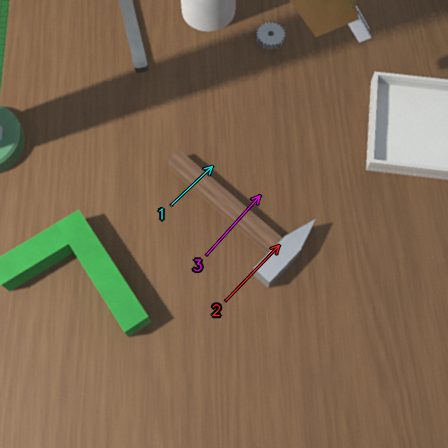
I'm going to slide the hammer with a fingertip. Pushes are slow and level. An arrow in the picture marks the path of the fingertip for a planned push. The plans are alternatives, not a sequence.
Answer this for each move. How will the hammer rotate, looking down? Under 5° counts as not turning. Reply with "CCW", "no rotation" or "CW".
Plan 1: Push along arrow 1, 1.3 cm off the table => CW
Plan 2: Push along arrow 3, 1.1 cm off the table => CW
